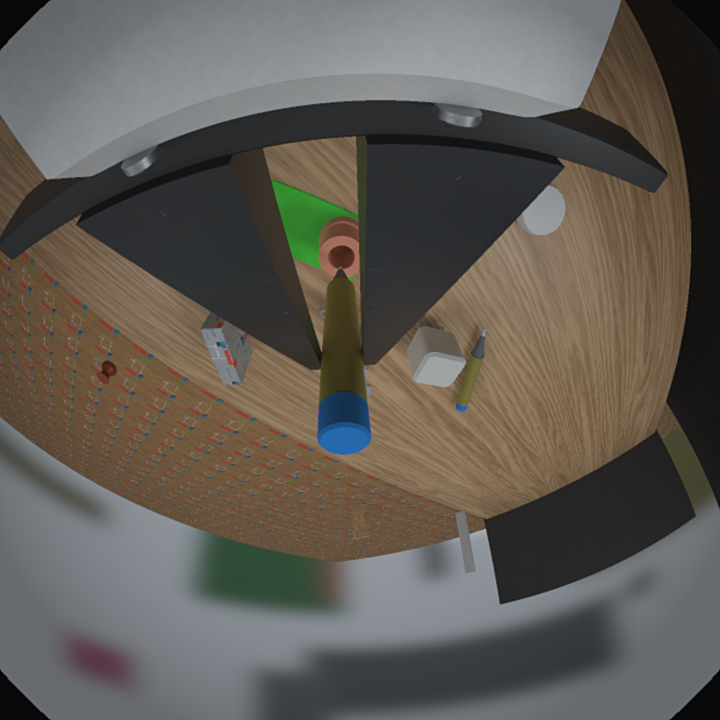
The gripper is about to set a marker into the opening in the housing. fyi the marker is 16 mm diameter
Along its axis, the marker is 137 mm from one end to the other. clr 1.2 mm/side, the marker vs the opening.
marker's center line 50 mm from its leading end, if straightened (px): (338,307)
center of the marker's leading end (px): (340,267)
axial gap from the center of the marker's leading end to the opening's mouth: 11.5 mm
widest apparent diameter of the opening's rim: 26 px
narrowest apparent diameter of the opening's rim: 23 px
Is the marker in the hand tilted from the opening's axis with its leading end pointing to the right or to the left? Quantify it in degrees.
left, 1°
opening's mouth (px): (341,257)
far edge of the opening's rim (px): (341,269)
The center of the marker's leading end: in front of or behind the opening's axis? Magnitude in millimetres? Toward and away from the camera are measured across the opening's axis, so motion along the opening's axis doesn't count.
behind, 2.3 mm
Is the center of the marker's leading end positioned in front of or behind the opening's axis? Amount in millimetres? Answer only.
behind, 2.3 mm
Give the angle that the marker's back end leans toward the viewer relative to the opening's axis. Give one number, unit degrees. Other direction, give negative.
5
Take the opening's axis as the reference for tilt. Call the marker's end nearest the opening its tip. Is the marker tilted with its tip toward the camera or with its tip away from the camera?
It's tilted 5° with its tip away from the camera.
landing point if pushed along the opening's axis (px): (340,260)
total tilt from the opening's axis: 5°
